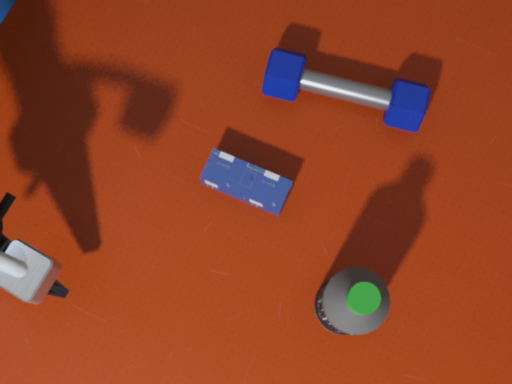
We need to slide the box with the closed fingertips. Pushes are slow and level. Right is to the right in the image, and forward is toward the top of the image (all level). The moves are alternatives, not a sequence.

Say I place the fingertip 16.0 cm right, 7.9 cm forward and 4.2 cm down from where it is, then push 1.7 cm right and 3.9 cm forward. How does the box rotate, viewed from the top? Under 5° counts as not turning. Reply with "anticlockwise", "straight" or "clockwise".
clockwise

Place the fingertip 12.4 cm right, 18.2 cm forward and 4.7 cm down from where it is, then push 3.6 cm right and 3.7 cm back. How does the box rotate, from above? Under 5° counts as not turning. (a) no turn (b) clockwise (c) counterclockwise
a

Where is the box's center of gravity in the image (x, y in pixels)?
(246, 182)

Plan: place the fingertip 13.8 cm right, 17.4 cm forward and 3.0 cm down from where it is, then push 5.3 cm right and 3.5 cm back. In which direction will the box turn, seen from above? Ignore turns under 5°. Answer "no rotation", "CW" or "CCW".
no rotation

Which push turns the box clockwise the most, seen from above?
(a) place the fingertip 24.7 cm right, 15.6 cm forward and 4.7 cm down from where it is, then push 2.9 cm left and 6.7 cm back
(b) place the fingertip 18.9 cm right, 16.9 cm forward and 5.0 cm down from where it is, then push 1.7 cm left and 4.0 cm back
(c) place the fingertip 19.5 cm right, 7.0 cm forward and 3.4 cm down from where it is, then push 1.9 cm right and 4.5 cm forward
(a)
